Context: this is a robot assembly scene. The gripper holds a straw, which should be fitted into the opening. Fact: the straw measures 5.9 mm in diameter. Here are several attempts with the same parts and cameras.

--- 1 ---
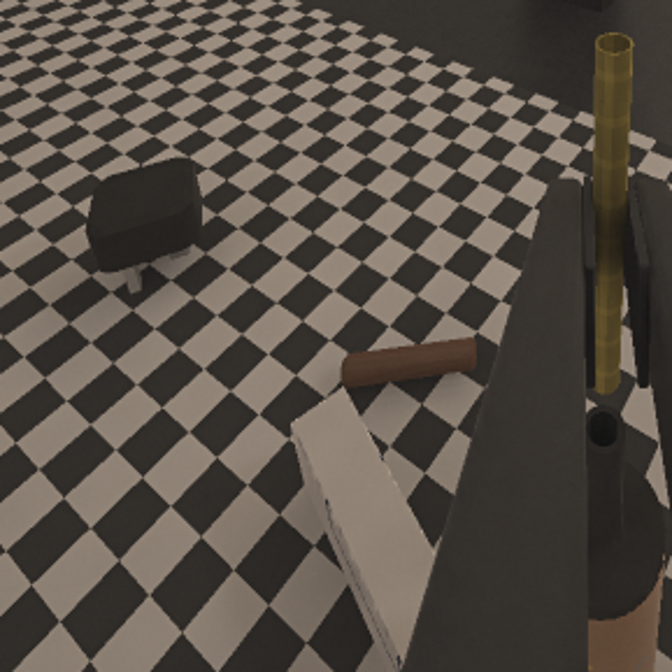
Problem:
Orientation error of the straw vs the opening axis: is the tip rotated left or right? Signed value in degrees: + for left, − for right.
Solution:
0
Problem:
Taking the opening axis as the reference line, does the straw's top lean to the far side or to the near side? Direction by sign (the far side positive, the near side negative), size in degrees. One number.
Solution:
0
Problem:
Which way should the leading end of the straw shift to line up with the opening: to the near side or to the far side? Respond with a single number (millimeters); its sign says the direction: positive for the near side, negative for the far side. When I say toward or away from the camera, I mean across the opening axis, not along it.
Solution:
0.0
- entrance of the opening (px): (603, 428)

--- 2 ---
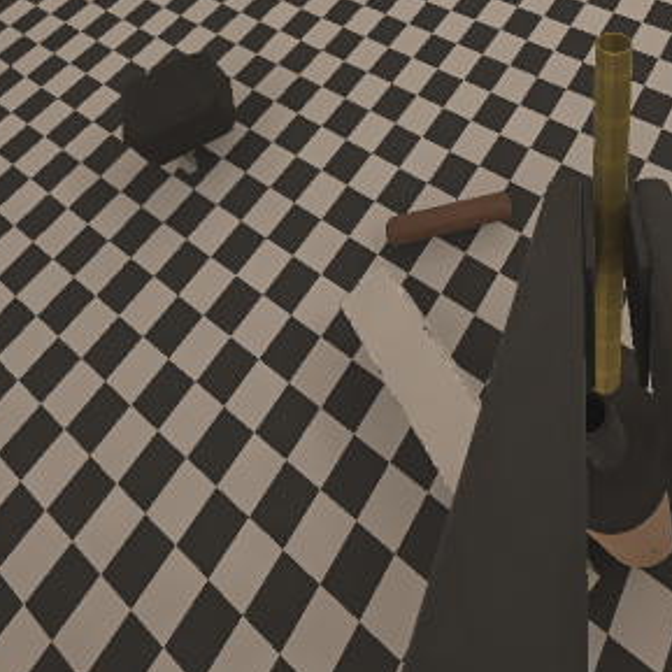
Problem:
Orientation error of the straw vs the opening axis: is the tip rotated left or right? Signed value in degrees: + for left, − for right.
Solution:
8
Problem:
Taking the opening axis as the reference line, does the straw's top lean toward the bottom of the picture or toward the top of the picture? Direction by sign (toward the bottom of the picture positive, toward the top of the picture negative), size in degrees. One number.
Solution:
-20
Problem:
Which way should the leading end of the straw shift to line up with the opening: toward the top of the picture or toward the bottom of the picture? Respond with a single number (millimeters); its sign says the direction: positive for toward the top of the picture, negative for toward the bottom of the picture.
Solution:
-4.4
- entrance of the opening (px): (589, 411)
